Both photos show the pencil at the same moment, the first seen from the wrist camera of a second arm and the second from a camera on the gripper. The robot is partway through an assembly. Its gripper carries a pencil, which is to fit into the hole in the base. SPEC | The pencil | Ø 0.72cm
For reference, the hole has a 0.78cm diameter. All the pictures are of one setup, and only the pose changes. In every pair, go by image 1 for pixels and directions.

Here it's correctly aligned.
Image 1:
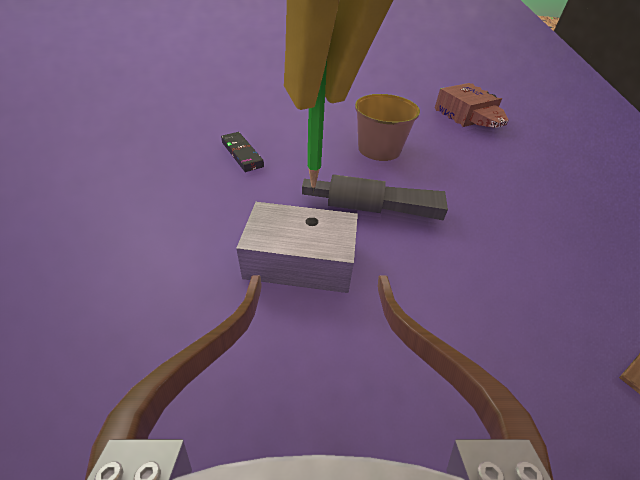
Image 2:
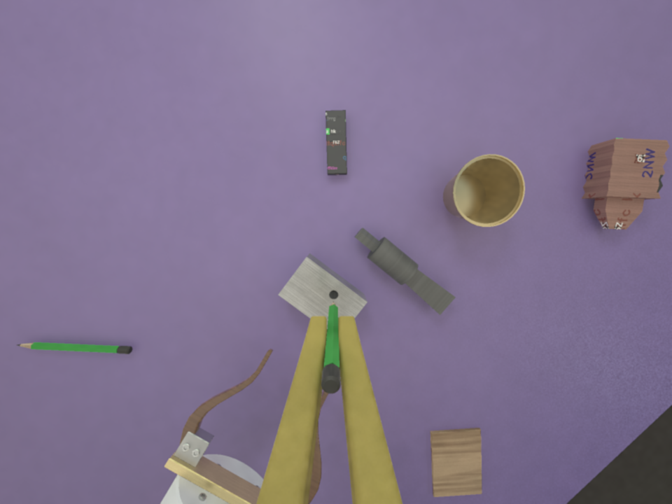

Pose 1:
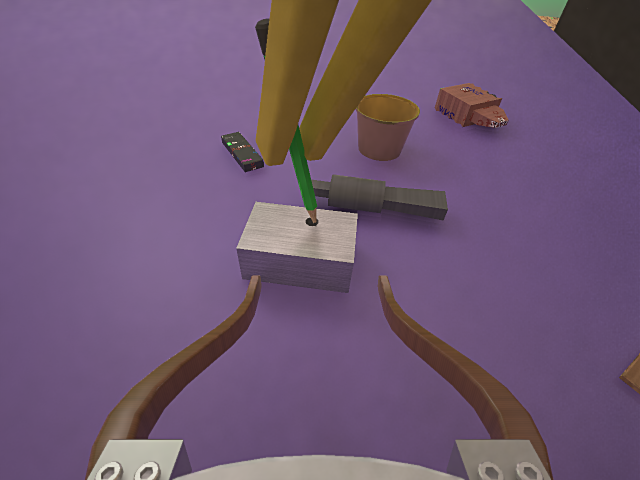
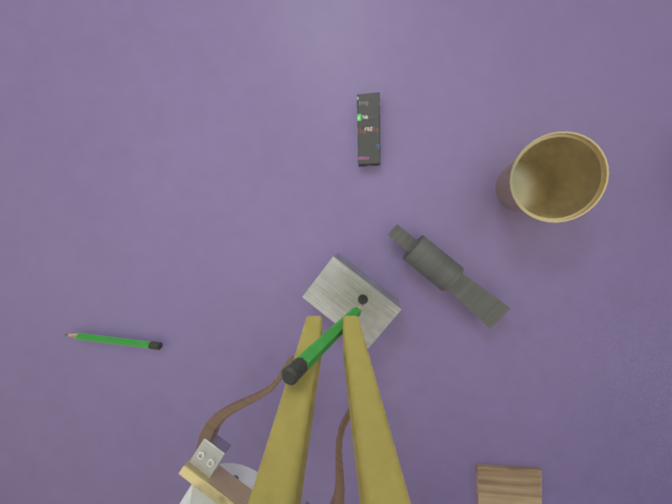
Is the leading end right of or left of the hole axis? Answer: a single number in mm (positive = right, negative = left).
2
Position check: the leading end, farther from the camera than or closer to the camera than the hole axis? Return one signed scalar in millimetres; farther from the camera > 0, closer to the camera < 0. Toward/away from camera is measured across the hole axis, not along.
-4
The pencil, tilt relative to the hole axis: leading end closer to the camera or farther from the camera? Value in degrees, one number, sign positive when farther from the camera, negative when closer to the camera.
6
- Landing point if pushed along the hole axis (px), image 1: (315, 226)
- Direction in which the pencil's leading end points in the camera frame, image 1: [0.16, 0.62, 0.77]

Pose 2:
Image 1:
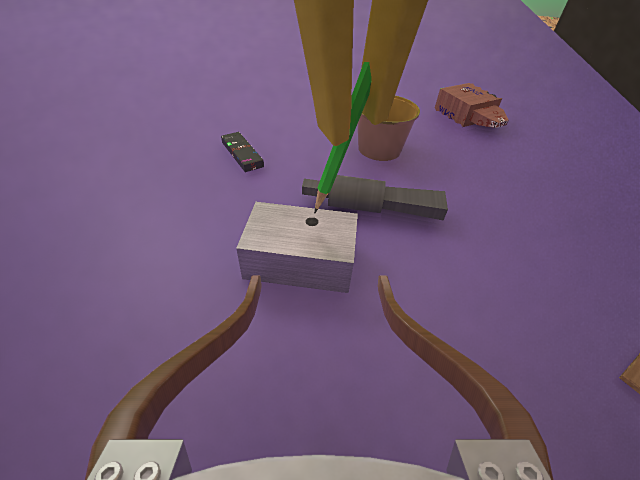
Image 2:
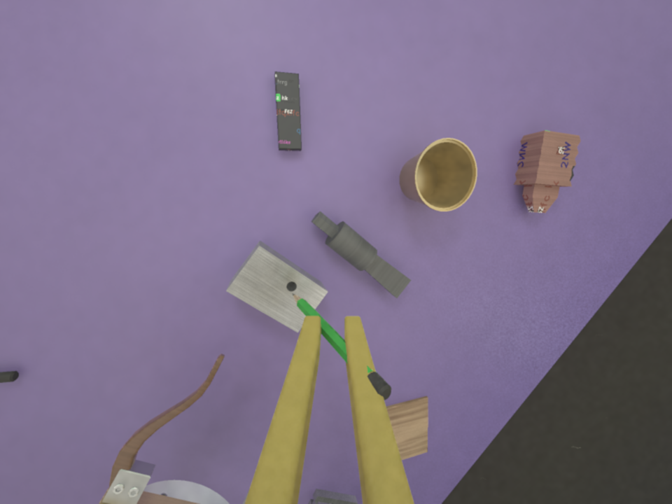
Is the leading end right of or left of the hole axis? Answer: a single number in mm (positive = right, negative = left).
1
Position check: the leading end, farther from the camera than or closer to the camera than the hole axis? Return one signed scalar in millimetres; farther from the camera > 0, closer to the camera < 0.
-2
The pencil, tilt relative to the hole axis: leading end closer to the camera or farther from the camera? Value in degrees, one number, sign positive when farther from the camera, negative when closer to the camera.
-3
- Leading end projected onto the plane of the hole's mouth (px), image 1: (314, 224)
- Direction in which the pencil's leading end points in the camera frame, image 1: [-0.30, 0.71, 0.64]

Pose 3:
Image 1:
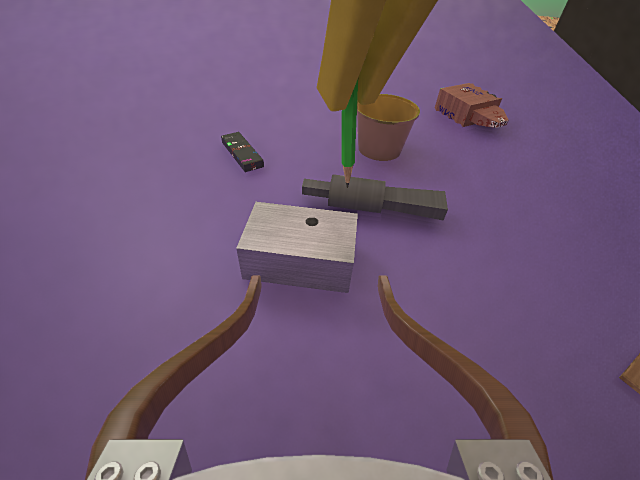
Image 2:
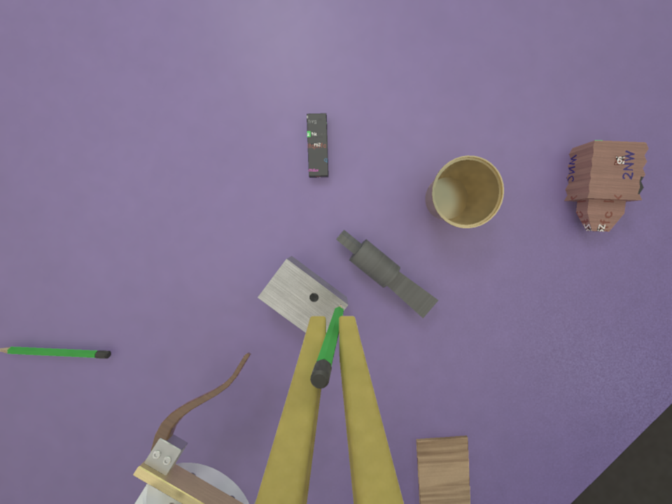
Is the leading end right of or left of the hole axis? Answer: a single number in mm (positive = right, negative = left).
19
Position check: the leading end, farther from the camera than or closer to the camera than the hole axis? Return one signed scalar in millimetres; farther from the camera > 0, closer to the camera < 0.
11
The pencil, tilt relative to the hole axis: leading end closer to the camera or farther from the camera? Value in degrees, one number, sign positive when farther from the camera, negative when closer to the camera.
3
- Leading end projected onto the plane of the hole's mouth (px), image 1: (344, 212)
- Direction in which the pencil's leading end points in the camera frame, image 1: [0.04, 0.67, 0.74]

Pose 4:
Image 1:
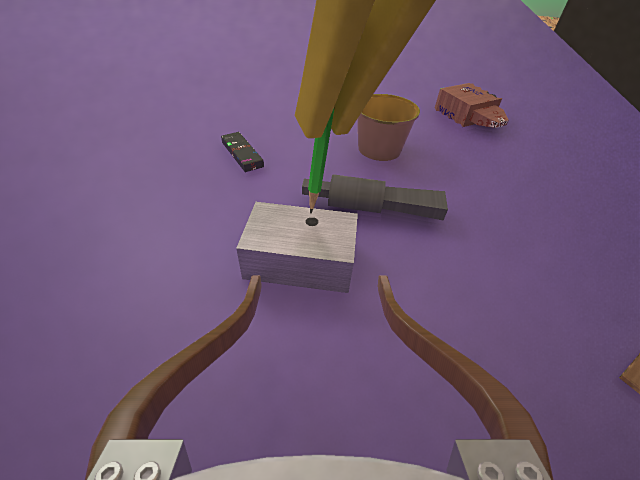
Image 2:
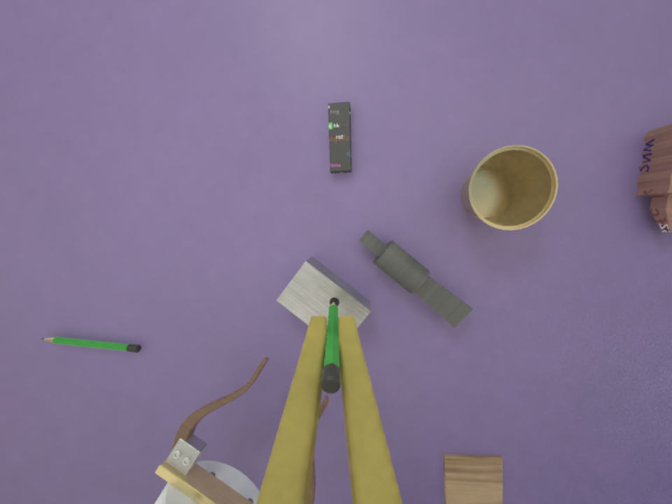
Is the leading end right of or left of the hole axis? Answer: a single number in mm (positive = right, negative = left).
-1
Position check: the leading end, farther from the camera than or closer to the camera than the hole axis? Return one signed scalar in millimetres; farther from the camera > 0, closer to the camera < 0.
1
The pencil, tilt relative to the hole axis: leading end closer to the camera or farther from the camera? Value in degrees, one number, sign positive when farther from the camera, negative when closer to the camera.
-4
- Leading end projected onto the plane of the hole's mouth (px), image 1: (310, 220)
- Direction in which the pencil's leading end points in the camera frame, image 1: [-0.14, 0.74, 0.66]

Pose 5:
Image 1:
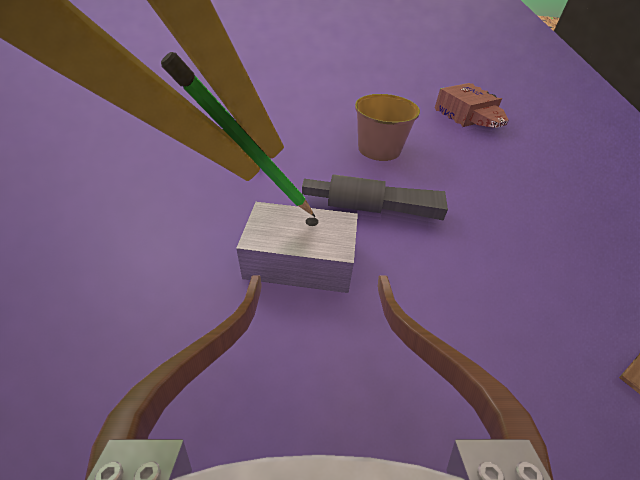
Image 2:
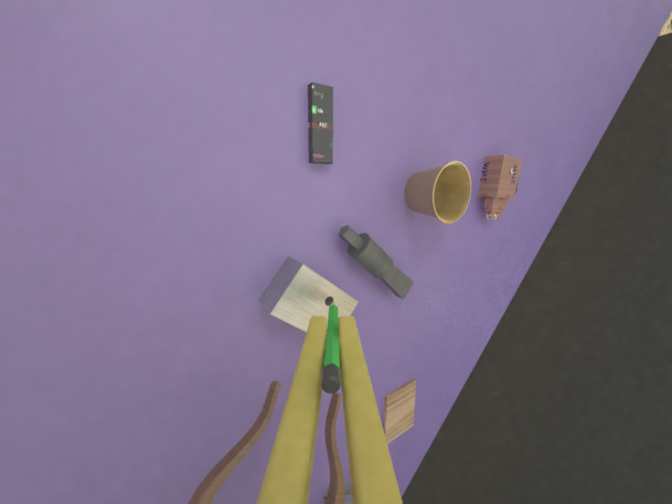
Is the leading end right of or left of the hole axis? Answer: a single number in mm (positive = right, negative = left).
2
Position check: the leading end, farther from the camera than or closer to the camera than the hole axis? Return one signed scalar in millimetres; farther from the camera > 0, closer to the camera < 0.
1
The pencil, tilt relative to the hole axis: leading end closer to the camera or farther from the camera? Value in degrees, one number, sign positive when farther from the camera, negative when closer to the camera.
12
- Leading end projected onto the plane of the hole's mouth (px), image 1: (314, 220)
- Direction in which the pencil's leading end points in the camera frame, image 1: [0.49, 0.48, 0.73]
